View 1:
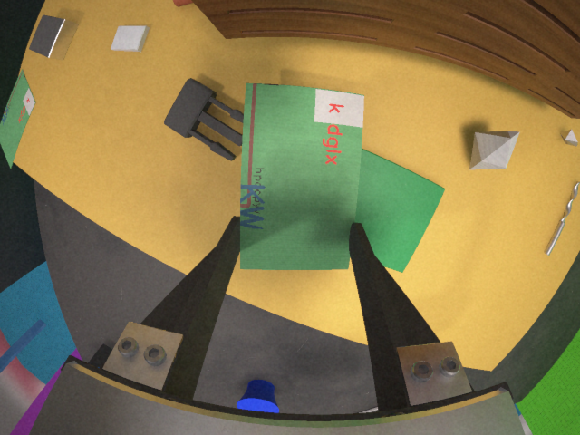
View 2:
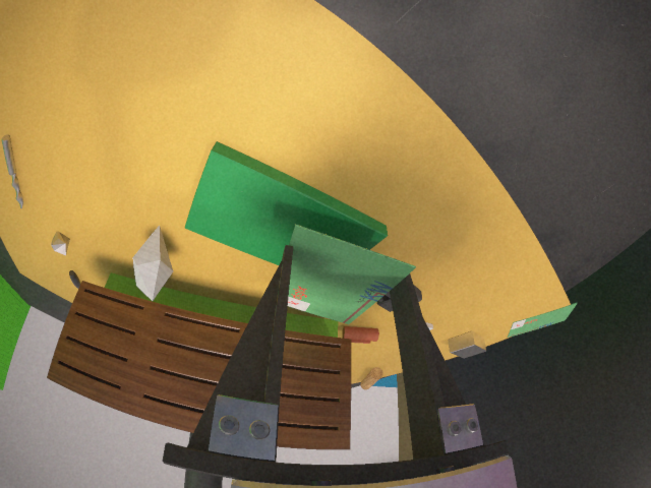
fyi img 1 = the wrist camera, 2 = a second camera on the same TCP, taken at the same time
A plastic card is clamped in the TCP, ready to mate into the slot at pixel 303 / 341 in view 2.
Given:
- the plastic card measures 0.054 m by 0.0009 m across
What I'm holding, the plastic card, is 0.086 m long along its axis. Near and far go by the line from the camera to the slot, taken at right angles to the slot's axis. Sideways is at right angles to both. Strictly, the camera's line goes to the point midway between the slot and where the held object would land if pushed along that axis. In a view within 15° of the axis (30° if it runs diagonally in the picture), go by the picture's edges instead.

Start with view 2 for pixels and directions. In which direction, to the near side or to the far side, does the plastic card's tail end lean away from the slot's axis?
Near side
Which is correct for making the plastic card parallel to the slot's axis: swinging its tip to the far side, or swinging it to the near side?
Near side
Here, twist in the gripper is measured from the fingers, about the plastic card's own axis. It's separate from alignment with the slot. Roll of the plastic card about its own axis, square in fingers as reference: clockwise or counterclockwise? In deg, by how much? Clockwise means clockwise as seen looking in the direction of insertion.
Clockwise, 9°
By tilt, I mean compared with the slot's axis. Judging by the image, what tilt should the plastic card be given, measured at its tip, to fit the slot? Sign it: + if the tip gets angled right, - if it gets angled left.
3°
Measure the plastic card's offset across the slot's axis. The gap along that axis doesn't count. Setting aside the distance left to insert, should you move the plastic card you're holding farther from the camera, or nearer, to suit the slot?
Nearer
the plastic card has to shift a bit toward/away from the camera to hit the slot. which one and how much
toward, 12.1 mm
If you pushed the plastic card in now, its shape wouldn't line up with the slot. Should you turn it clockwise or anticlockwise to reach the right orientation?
Turn it anticlockwise.
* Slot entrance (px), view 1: [309, 32]
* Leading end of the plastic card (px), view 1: [307, 87]
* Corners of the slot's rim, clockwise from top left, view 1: [240, 31], [377, 38], [375, 40], [242, 33]
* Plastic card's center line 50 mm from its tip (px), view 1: [300, 196]
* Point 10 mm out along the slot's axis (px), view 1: [308, 53]
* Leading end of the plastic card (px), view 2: [310, 312]
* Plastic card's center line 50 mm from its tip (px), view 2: [332, 282]
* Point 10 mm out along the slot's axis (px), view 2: [306, 337]
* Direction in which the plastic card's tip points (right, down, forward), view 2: [-0.27, 0.52, 0.81]
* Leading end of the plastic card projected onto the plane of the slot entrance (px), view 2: [304, 324]
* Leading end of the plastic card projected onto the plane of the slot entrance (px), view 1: [309, 42]
